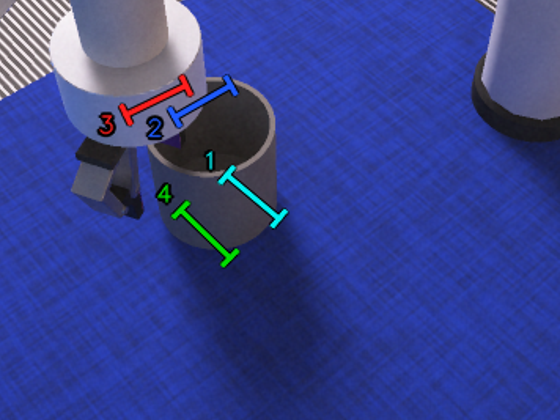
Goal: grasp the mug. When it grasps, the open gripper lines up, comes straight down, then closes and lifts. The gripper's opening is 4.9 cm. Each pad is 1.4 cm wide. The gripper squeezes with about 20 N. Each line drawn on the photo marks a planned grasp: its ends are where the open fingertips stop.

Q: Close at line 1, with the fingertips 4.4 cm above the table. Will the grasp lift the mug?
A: Yes.
